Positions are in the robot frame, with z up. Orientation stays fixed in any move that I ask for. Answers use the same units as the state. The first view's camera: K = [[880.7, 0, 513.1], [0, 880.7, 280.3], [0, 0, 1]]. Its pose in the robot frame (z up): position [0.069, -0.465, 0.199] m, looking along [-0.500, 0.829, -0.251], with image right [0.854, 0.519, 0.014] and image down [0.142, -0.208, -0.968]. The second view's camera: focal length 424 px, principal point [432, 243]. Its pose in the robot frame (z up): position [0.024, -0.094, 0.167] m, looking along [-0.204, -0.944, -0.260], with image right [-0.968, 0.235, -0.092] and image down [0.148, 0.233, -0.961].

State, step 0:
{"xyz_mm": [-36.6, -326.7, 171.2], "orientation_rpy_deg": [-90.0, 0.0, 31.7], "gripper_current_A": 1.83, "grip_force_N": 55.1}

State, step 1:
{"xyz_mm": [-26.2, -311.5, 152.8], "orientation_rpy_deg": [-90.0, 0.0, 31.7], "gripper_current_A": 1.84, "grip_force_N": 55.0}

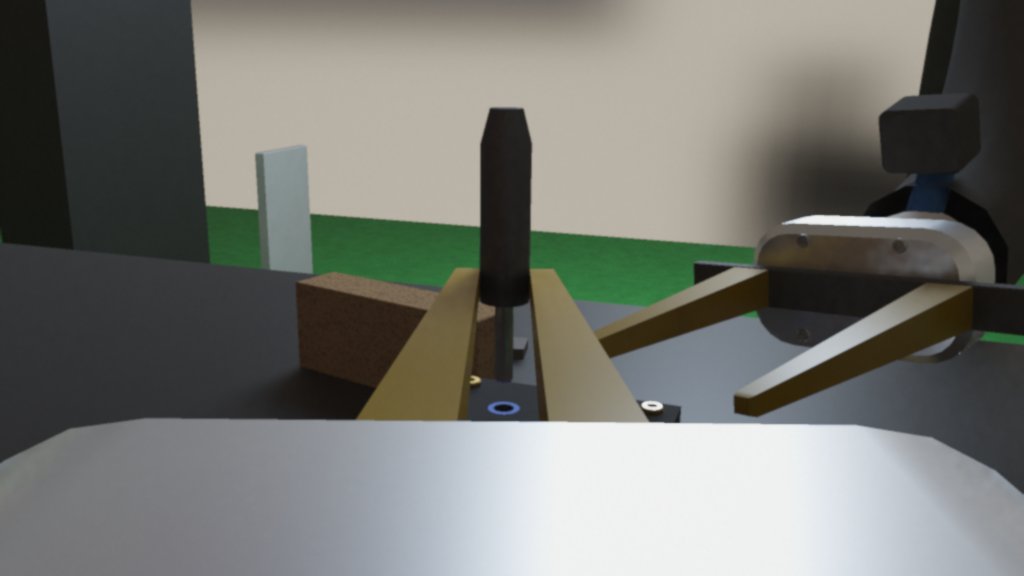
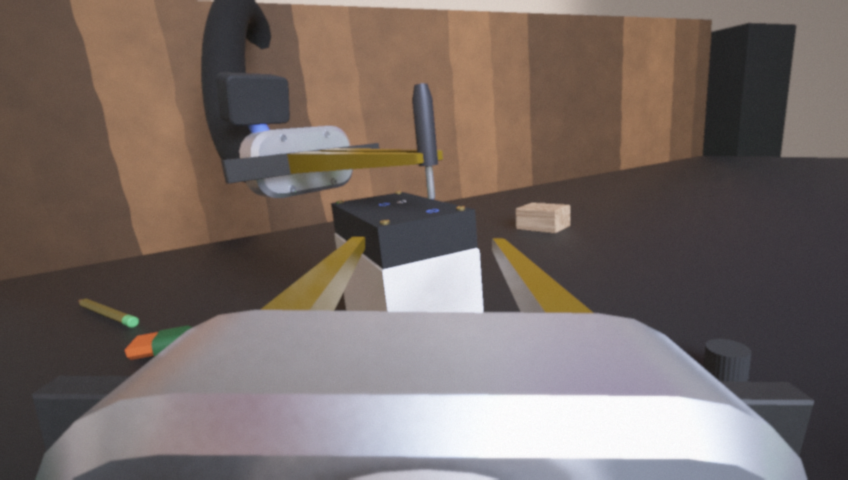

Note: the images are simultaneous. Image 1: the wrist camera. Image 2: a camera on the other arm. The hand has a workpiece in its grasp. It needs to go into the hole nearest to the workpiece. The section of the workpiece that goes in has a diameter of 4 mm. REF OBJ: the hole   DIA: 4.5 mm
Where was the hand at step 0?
[-36.6, -326.7, 171.2]

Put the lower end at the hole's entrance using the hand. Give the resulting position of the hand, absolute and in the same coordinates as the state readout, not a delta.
[-26.1, -311.4, 146.4]

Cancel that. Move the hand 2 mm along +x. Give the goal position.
[-24.2, -311.5, 152.8]
